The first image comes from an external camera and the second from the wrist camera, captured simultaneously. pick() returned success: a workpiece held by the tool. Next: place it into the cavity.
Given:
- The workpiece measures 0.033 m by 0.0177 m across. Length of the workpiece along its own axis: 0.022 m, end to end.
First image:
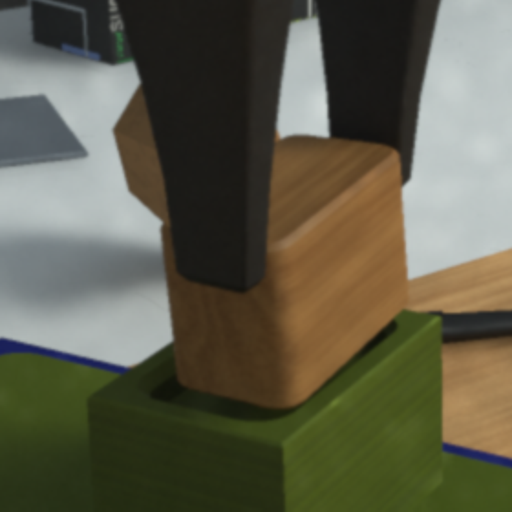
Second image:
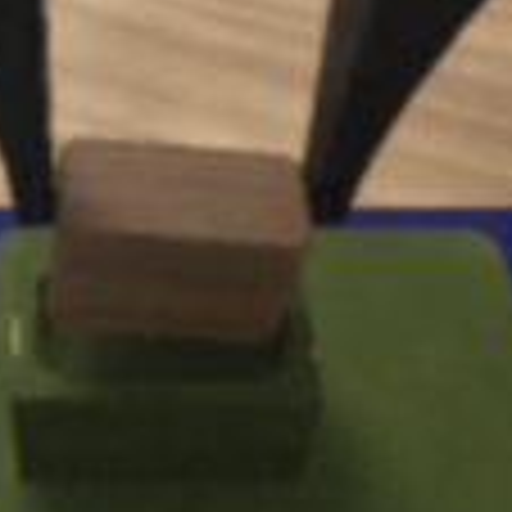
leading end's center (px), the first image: [297, 341]
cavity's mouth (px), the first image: [271, 353]
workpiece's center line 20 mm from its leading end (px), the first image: [283, 197]
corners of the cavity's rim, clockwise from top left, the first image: [136, 389], [273, 295], [396, 320], [268, 421]
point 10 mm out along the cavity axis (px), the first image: [268, 280]
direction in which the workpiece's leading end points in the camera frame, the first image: [0.12, 0.94, 0.31]
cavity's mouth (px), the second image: [162, 317]
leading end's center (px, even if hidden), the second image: [161, 287]
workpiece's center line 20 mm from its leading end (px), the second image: [182, 196]
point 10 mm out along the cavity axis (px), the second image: [166, 274]
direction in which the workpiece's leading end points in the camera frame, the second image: [-0.09, 0.65, 0.75]
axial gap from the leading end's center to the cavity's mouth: 2 mm
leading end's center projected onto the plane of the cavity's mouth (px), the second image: [160, 296]
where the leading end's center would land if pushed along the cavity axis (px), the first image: [297, 358]

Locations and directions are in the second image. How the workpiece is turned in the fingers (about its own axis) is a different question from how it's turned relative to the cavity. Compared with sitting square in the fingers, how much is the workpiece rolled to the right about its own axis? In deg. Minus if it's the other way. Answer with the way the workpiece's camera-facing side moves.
-1.4

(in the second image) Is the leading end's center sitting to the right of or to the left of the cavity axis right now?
left

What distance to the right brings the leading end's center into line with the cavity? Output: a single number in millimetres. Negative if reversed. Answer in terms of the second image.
+1

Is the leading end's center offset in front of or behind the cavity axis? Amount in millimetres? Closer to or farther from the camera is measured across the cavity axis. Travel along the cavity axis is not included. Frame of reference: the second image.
behind, 4 mm

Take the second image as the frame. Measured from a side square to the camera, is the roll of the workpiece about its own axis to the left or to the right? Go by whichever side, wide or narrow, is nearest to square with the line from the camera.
right

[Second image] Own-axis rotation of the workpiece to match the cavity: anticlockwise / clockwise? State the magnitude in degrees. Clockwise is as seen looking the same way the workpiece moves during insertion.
anticlockwise, 1.3°

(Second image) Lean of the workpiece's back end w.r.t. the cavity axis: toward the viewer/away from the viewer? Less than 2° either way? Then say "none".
none

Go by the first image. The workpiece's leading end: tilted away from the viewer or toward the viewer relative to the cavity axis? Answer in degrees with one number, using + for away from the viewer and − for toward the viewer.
+4.3

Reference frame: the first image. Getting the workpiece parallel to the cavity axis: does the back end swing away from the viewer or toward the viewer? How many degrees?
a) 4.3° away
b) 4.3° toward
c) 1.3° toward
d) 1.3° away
a
